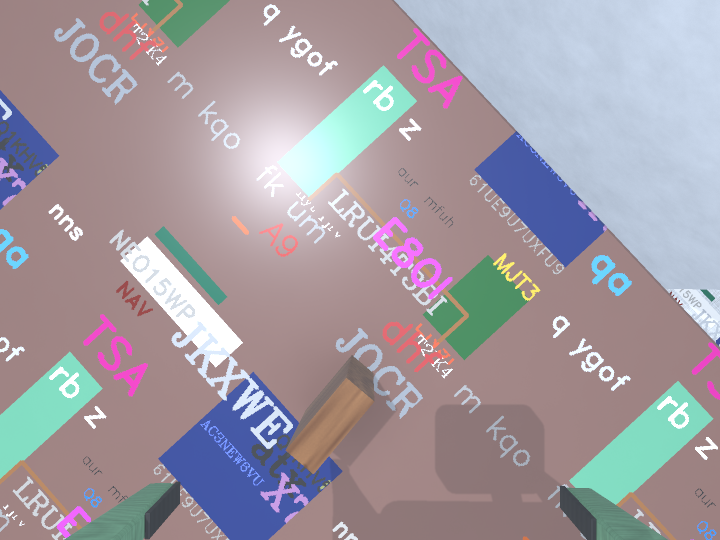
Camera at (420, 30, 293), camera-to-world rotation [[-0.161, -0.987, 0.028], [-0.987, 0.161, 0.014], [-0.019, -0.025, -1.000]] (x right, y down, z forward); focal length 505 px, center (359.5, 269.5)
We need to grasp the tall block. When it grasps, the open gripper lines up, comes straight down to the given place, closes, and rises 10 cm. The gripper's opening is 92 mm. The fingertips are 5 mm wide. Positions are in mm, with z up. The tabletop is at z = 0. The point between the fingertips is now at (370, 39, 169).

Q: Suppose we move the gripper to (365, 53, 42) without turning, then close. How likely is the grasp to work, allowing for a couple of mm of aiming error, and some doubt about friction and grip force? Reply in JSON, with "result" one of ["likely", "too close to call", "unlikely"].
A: {"result": "likely"}

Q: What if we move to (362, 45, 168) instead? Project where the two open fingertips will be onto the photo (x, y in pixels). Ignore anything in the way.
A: (162, 526) and (539, 531)

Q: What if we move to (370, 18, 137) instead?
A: (285, 438) and (586, 440)

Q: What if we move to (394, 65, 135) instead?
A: (128, 382) and (421, 384)

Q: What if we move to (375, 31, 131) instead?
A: (248, 421) and (536, 423)

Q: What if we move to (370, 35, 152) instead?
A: (217, 464) and (550, 468)

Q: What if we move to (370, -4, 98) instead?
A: (359, 398) and (600, 400)

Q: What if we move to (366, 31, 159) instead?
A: (226, 485) and (577, 489)

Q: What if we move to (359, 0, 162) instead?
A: (345, 497) and (708, 501)
